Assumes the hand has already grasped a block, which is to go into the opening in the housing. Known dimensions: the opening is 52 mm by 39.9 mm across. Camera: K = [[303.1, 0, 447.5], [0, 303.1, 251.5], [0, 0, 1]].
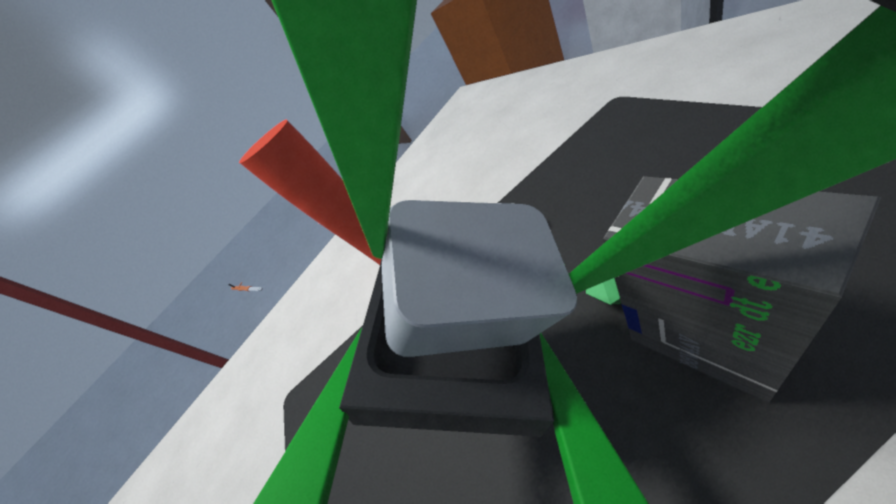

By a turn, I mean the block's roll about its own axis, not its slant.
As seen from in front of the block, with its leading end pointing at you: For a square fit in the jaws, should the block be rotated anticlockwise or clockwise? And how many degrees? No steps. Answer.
Anticlockwise, 17°
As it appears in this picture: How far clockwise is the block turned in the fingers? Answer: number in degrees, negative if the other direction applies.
-17
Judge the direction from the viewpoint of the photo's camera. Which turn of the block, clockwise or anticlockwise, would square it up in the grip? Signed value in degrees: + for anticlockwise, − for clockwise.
-17
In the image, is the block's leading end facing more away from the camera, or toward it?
Away
